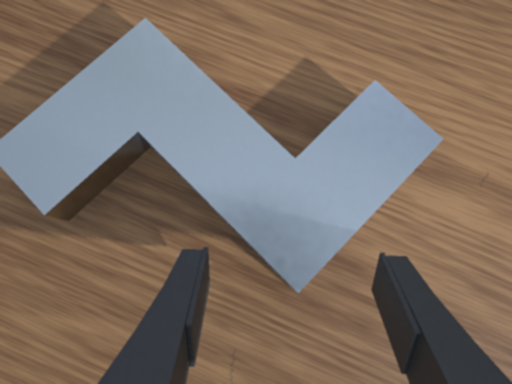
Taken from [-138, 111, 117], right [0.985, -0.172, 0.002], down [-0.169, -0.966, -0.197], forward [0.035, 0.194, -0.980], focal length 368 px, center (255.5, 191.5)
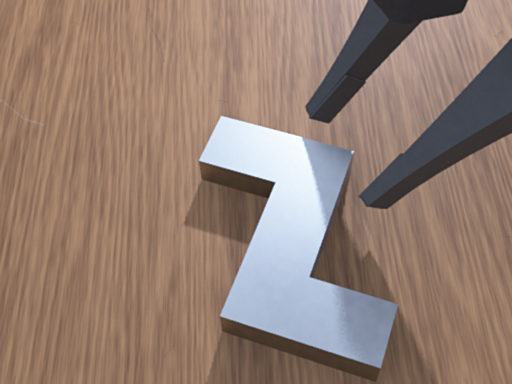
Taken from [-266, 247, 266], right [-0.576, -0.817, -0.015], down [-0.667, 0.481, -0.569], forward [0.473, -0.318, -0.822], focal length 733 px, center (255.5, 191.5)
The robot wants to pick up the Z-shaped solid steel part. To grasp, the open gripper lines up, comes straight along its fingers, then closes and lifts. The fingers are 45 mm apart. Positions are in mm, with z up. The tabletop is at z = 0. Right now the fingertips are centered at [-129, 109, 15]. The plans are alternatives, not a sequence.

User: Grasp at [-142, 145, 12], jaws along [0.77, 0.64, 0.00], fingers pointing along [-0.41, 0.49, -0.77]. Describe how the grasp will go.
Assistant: It's held firmly, and lifts cleanly.

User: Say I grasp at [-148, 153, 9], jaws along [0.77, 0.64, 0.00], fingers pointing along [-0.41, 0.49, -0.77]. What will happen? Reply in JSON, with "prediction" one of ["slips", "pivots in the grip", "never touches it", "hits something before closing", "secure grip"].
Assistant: {"prediction": "secure grip"}

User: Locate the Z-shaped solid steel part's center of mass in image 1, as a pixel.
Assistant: [218, 152]

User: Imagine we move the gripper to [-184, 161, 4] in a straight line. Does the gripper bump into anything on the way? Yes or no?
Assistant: Yes

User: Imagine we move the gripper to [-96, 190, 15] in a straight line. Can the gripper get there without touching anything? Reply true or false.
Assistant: false

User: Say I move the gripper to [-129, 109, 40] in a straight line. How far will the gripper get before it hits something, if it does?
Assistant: All the way
